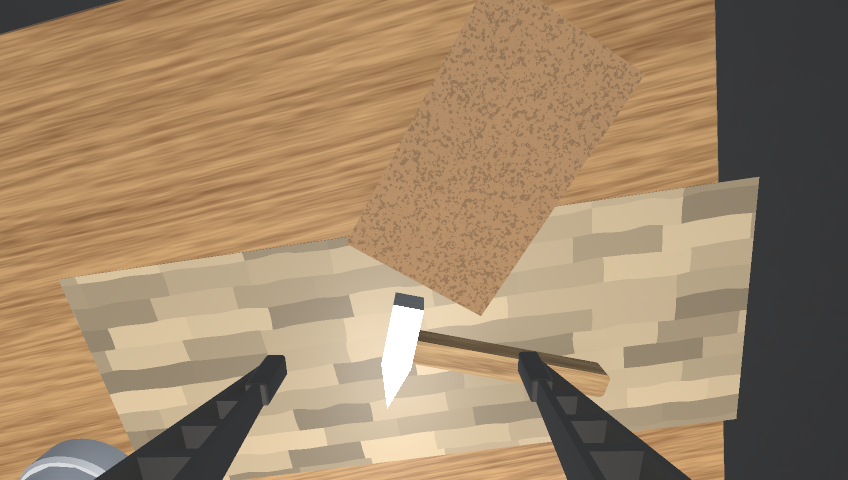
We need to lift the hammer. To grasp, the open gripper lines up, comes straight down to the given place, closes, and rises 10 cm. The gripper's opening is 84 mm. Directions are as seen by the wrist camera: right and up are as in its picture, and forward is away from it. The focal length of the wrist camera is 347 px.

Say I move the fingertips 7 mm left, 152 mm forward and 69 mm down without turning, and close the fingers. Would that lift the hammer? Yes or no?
Yes
